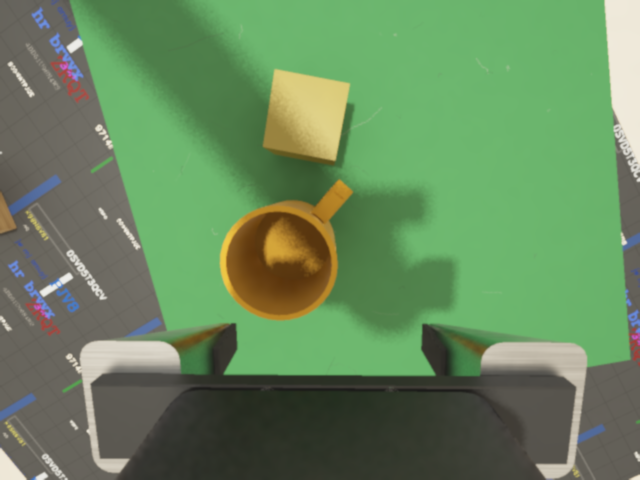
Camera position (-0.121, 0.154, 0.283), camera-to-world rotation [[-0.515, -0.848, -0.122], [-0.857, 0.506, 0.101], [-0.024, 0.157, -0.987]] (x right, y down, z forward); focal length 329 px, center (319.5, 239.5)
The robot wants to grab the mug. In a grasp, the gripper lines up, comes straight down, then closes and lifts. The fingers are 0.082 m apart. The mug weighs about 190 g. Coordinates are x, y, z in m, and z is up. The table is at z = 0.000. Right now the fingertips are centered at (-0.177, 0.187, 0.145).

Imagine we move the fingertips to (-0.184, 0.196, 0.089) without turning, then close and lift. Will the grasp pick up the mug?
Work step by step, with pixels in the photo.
Open fingertips: (255, 311) and (387, 311)
Their height above the table: 0.089 m
Way in: clear.
Between the pads: nothing. They close 0.004 m short of it.
Answer: No

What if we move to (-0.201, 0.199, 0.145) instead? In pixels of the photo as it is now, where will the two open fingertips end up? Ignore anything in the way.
(243, 388) and (423, 390)

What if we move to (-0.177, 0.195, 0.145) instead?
(222, 344) and (405, 345)

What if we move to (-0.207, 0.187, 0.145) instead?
(272, 388) and (452, 390)

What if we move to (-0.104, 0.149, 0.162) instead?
(200, 140) and (430, 137)
